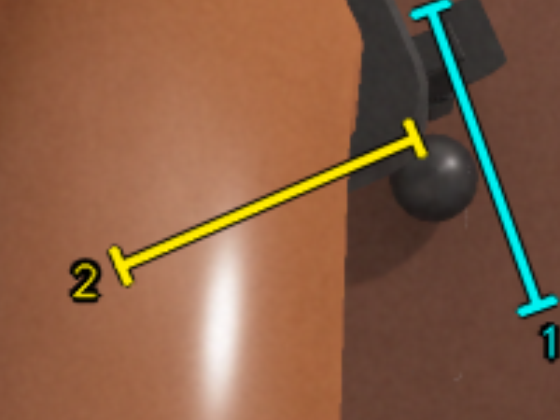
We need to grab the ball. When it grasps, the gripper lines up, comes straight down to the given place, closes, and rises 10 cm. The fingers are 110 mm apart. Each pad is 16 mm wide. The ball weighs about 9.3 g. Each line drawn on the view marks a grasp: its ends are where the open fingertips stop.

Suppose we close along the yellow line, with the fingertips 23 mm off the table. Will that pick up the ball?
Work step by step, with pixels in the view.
Open fingertips: [120, 266] and [415, 138]
Way in: a finger hits the ball at [428, 156].
Answer: No.
